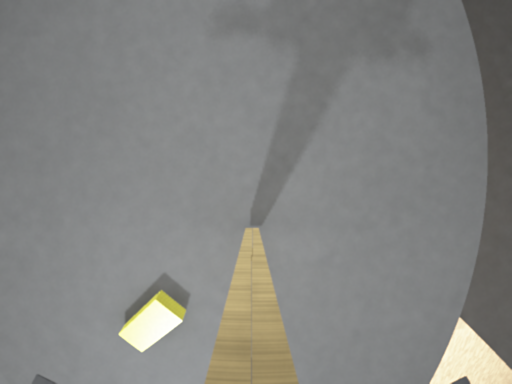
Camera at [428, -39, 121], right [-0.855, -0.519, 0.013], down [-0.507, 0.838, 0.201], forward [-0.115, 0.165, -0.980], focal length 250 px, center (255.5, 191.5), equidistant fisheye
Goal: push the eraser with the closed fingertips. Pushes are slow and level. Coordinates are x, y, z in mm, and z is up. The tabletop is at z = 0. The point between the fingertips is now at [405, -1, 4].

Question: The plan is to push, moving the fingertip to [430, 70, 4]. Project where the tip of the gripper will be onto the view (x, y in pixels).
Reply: [156, 303]

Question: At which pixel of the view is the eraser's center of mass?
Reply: [150, 323]

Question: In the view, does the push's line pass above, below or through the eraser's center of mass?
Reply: Above it

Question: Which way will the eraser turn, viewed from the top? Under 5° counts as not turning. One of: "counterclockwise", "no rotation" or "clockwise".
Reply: counterclockwise

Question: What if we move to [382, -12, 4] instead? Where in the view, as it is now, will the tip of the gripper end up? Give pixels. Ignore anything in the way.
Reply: [304, 235]

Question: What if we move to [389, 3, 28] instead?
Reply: [280, 275]
